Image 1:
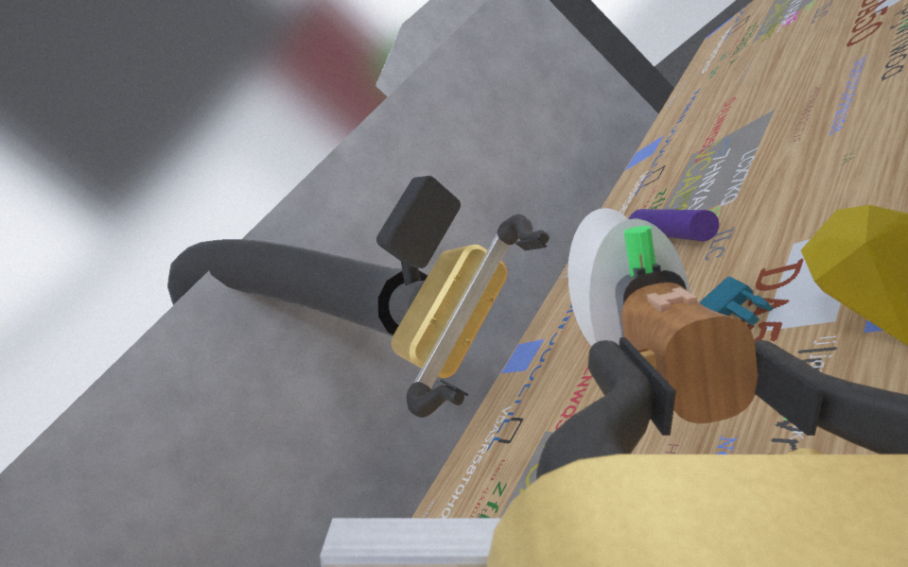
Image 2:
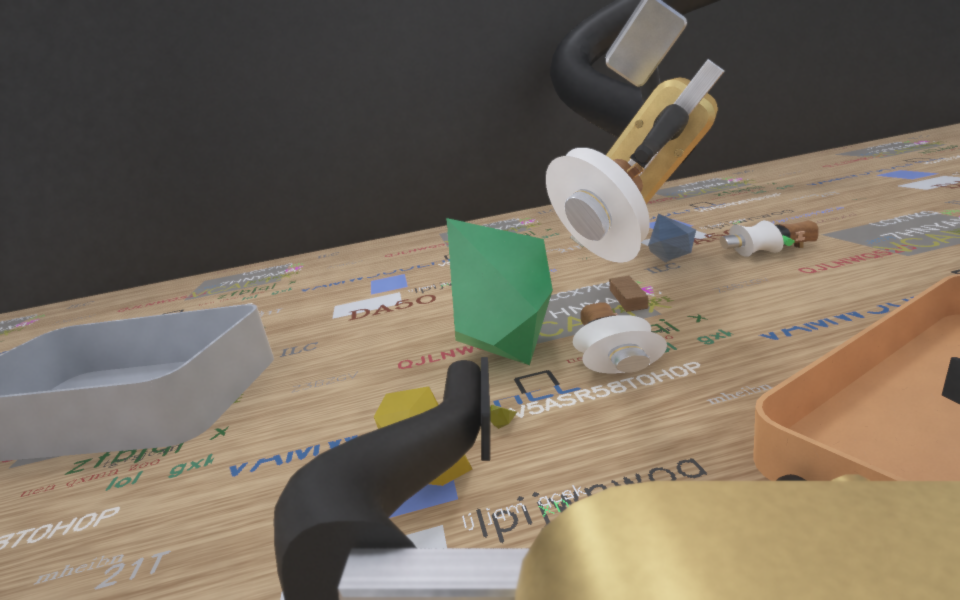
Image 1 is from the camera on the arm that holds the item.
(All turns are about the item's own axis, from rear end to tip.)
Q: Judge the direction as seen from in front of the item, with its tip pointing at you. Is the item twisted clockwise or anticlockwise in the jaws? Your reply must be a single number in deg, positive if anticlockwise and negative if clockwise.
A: -14

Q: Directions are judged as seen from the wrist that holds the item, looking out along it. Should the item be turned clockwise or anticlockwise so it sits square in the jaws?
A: clockwise

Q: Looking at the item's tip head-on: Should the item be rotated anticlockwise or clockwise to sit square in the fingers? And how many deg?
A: 14° anticlockwise

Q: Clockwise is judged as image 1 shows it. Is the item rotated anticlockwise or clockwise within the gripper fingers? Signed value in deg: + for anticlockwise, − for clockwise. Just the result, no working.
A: 14

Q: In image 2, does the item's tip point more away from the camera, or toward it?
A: toward
